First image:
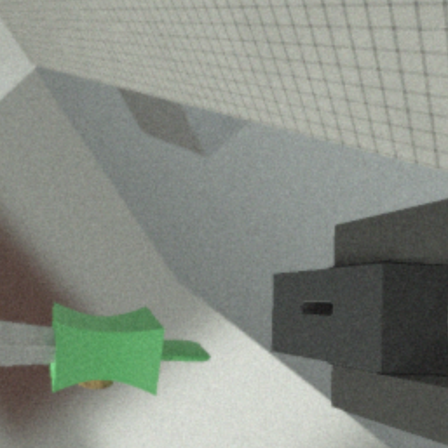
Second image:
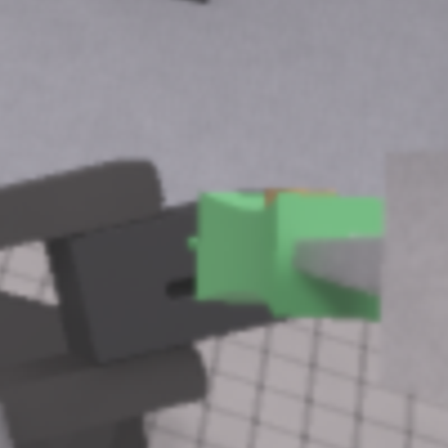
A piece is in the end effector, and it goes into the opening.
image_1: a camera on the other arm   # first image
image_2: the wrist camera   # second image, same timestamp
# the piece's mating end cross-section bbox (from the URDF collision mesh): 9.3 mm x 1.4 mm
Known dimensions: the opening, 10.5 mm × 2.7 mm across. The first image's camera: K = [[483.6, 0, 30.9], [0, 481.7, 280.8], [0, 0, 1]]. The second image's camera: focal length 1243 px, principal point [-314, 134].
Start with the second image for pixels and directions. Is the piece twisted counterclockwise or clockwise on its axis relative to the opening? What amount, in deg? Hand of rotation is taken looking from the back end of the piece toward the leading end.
clockwise, 16°

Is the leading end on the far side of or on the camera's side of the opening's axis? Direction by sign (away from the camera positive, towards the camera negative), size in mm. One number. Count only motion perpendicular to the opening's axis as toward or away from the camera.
-10.5

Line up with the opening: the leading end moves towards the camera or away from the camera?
away

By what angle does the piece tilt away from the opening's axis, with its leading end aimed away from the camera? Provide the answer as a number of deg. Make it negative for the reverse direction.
-2

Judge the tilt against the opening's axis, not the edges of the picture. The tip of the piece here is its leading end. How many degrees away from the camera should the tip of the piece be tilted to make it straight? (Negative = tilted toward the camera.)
2°

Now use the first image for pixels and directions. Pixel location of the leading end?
[203, 351]

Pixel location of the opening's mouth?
[316, 308]

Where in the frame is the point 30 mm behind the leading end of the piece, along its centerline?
[56, 344]

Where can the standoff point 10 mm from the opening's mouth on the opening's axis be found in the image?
[272, 306]

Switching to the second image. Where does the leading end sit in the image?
[214, 244]

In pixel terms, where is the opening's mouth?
[199, 285]

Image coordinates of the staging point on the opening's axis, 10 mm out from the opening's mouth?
[225, 291]

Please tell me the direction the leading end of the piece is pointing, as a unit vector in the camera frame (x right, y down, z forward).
[-0.03, 0.04, 1.00]

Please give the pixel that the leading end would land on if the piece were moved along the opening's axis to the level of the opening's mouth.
[140, 234]

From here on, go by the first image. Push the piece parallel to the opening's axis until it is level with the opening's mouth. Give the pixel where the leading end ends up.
[337, 356]

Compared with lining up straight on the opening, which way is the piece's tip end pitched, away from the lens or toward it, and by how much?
Toward the lens, 2°

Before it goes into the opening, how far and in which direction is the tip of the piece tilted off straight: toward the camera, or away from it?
2° toward the camera
